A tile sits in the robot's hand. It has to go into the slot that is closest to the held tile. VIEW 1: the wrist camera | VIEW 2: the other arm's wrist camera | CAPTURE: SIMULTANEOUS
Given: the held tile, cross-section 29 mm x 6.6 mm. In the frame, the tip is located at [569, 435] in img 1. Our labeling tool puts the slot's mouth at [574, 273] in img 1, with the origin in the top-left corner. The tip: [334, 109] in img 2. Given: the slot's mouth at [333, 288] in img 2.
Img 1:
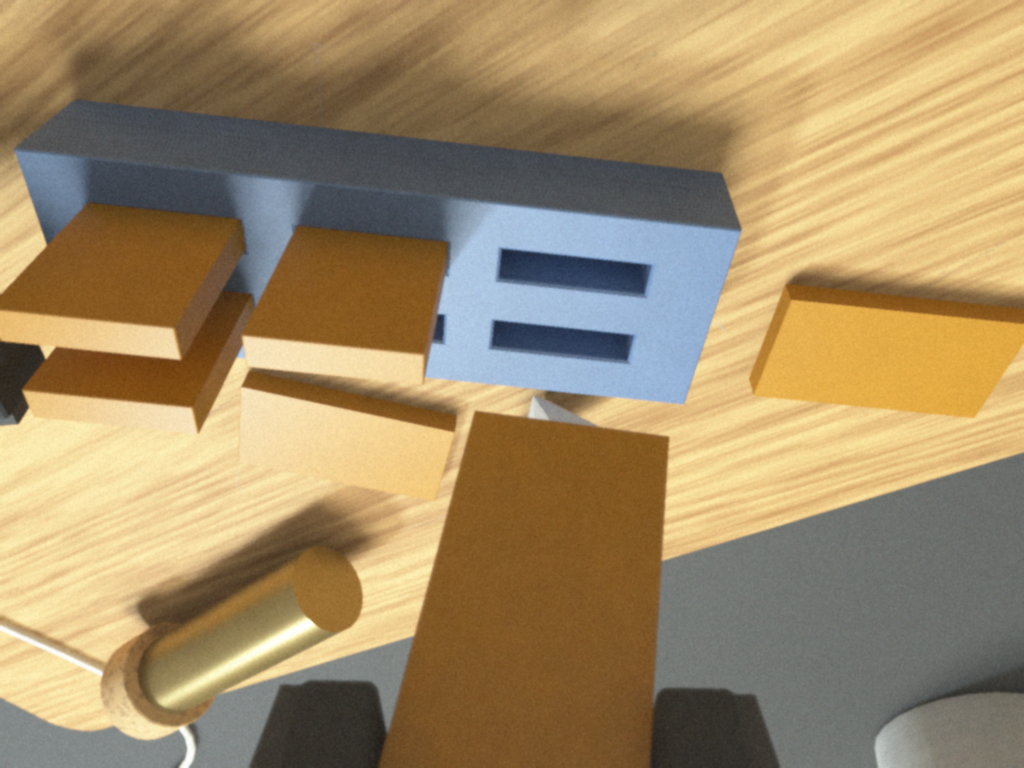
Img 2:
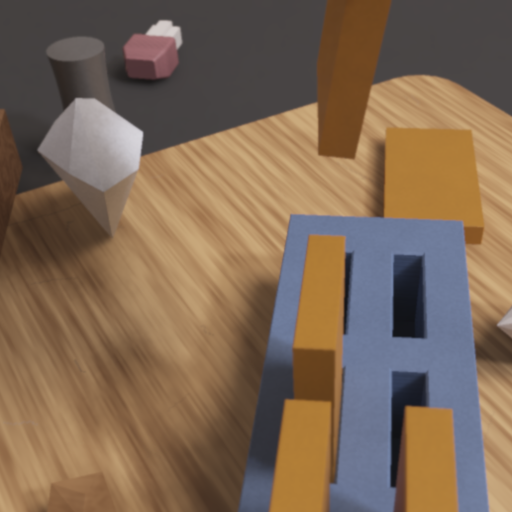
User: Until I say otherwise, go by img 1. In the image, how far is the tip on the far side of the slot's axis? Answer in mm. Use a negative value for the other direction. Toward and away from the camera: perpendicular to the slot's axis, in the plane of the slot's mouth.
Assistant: -0.5
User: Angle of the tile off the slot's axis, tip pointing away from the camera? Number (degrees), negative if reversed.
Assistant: -8
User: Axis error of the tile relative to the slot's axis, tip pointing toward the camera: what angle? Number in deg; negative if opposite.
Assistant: 8
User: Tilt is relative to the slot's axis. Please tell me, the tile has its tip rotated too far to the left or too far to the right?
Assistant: Too far to the right.
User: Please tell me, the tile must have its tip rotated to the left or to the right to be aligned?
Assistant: To the left.
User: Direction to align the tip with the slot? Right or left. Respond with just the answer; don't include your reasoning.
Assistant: Right
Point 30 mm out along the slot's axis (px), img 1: [577, 371]
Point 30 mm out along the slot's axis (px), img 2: [335, 176]
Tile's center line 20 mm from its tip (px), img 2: [354, 9]
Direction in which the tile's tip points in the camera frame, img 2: [-0.14, 0.61, 0.78]
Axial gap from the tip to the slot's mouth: 45.5 mm
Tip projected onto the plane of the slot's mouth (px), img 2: [332, 292]
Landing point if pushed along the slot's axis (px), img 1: [567, 271]
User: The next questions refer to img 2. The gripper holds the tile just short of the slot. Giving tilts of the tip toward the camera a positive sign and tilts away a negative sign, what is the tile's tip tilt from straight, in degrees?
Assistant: -7°
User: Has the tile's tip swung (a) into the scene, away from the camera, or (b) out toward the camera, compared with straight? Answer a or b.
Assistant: a
